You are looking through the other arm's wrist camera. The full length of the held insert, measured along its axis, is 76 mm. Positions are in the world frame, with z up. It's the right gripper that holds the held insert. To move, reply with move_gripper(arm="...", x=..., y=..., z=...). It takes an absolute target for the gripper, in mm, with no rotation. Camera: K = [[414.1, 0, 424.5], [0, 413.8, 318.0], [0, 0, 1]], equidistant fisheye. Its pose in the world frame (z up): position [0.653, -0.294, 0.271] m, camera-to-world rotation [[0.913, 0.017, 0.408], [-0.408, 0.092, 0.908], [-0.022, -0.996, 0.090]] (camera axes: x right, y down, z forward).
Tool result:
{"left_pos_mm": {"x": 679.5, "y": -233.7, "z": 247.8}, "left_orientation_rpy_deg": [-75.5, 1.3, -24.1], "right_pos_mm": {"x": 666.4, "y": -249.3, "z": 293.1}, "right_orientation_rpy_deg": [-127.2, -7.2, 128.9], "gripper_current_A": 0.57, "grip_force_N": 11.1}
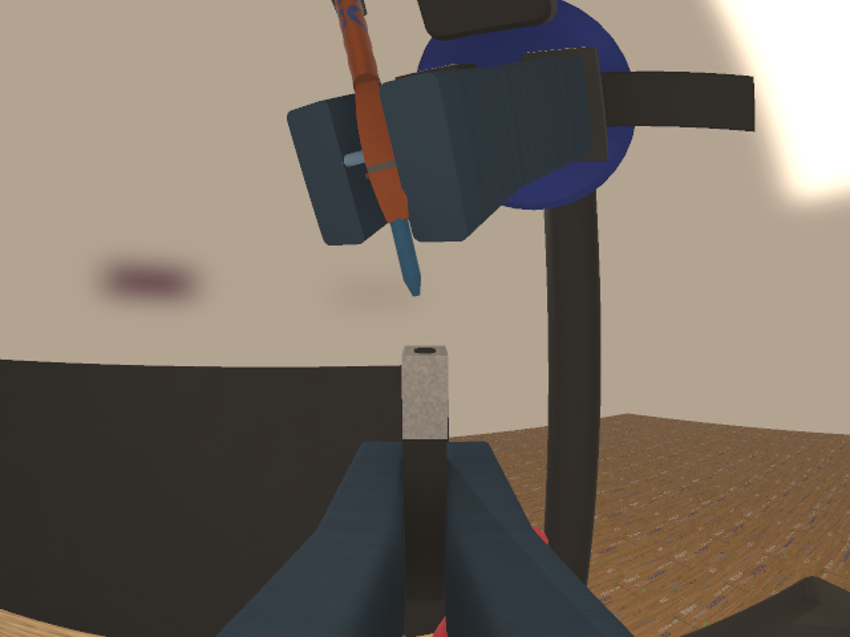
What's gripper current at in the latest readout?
0.57 A

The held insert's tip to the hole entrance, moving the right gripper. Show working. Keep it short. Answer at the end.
Now at {"x": 666.4, "y": -249.3, "z": 293.1}
Move by {"x": 1.2, "y": 0.5, "z": -7.0}
x: 666.4 + 1.2 = 667.6
y: -249.3 + 0.5 = -248.8
z: 293.1 - 7.0 = 286.1
So: move_gripper(arm="right", x=667.6, y=-248.8, z=286.1)

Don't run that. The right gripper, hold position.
move_gripper(arm="right", x=666.4, y=-249.3, z=293.1)
